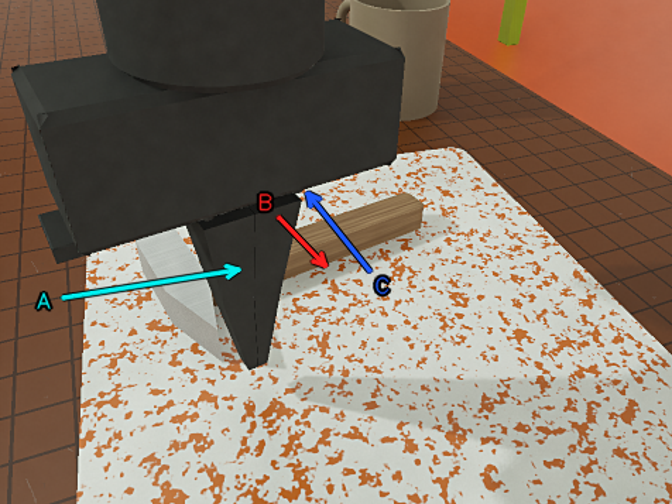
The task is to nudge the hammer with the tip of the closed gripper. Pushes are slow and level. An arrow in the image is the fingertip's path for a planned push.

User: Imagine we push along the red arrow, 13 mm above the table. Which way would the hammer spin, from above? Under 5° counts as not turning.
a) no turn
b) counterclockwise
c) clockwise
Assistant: c
